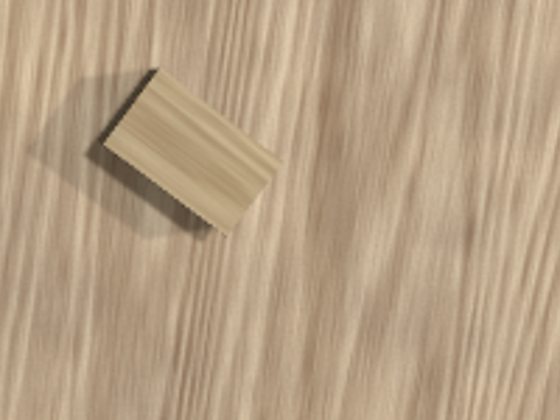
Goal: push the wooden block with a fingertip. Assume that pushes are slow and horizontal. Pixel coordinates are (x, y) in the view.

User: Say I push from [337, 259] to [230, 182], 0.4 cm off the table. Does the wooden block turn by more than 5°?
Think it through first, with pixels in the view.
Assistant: In the view, it goes mostly left.
The center of mass is at [187, 150].
The push's line passes through the center of mass.
Pushing left, through the center of mass, slides it with almost no turn.
Answer: No
